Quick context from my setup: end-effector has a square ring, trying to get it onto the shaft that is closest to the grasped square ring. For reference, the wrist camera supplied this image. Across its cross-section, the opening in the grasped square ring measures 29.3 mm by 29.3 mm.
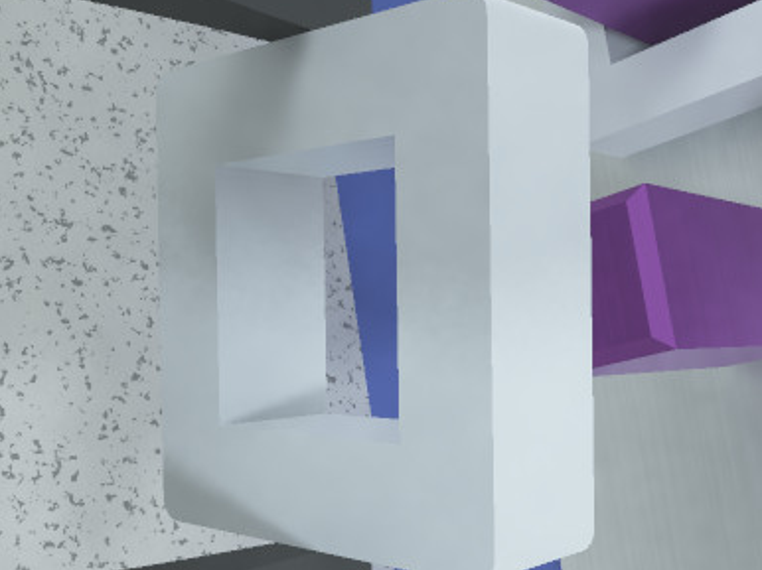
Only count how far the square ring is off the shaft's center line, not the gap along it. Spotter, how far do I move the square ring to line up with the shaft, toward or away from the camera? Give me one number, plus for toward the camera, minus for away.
+8.9 mm
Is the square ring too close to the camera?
No.
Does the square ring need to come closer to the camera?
Yes.
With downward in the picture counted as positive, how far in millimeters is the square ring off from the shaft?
+2.0 mm
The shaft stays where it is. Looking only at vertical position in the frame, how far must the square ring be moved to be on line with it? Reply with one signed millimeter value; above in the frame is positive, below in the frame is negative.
+2.0 mm
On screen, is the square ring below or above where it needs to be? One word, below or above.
below
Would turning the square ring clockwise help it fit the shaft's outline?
No.
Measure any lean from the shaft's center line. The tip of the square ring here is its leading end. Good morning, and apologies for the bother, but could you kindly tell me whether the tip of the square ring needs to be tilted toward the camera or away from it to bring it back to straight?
Away
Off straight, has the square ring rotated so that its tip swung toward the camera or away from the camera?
Toward the camera
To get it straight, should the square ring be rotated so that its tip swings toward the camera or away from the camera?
Away from the camera
